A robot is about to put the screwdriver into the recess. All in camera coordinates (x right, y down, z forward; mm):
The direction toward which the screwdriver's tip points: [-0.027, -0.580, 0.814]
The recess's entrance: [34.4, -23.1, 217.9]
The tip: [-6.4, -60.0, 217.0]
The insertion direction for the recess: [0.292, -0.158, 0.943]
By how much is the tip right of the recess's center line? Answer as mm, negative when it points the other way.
-40.6
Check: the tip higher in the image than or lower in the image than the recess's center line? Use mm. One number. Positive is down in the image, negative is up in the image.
-36.6
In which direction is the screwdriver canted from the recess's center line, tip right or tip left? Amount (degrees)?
Left, 17°
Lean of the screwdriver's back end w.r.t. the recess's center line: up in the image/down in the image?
Down
